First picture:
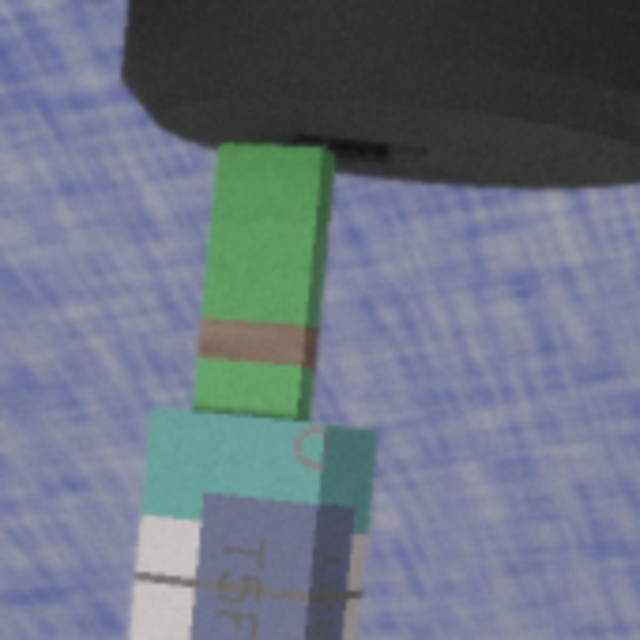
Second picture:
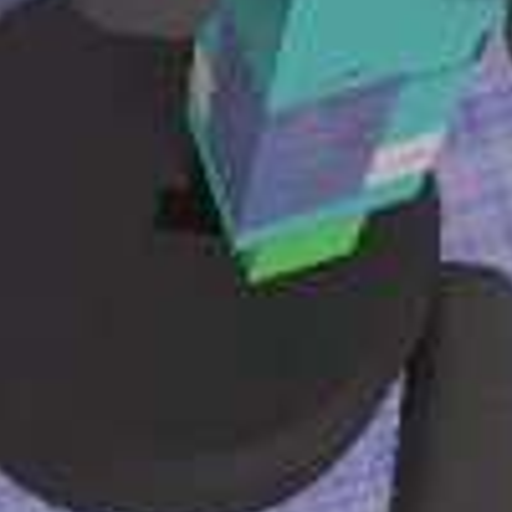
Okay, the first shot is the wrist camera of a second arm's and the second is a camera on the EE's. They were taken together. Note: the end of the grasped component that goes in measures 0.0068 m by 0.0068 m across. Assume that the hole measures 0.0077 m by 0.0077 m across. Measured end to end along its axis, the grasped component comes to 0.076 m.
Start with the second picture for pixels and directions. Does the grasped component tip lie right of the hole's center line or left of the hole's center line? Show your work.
Tip at (282, 218), hole at (222, 174)
Gap along the axis ≈ 1.0 mm
Pushed straight in, it lands at (281, 222)
Its miss has a component of 59.5 px right
Scale that way ≈ 15.62 px/mm
Offset = 59.5 / 15.62 = 3.8 mm
So: Right
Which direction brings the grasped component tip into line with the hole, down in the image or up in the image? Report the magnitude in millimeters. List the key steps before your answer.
Tip at (282, 218), hole at (222, 174)
Gap along the axis ≈ 1.0 mm
Pushed straight in, it lands at (281, 222)
Its miss has a component of 46.7 px down in the image
Scale that way ≈ 15.42 px/mm
Offset = 46.7 / 15.42 = 3.0 mm
So: 3.0 mm up
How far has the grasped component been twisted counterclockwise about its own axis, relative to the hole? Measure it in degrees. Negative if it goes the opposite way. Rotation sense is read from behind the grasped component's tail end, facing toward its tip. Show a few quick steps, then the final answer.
Across its tip, its midline runs from (232, 234) to (333, 203)
Matched to the hole, that would run from (230, 212) to (335, 225)
So it's rolled about 25° counterclockwise
So: 25
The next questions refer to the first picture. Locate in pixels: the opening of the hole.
(360, 151)
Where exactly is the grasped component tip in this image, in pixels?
(292, 154)
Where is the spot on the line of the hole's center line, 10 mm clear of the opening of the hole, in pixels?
(344, 313)
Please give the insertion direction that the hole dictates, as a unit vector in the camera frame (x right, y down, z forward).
[0.10, -0.99, -0.03]
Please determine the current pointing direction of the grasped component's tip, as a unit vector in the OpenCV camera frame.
[0.10, -0.99, -0.03]
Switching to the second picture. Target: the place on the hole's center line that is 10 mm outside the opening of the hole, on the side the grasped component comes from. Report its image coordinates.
(230, 133)
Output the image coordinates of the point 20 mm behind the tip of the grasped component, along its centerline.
(307, 136)
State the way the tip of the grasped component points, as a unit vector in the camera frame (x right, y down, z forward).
[-0.08, 0.07, 0.99]
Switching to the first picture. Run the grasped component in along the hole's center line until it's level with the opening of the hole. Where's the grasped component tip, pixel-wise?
(294, 137)
